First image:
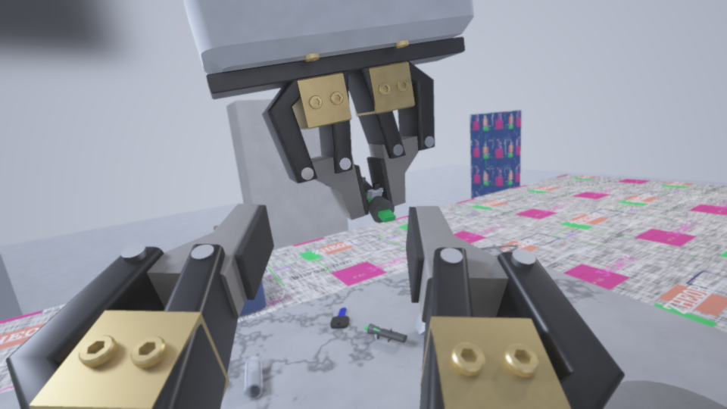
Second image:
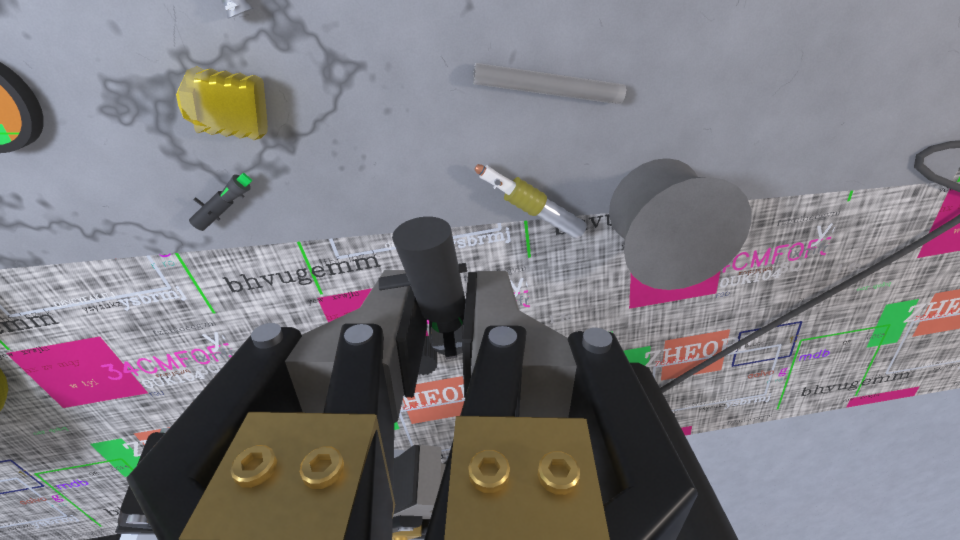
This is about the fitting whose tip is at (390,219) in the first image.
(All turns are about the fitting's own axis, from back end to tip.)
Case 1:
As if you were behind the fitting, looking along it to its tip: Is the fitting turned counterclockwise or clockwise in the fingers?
Counterclockwise
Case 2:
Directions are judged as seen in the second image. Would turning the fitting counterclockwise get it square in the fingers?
No
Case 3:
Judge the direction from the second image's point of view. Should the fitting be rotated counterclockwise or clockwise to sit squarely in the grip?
Clockwise
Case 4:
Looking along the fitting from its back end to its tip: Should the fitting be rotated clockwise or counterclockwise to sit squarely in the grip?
Clockwise
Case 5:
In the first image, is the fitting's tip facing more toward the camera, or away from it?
Toward
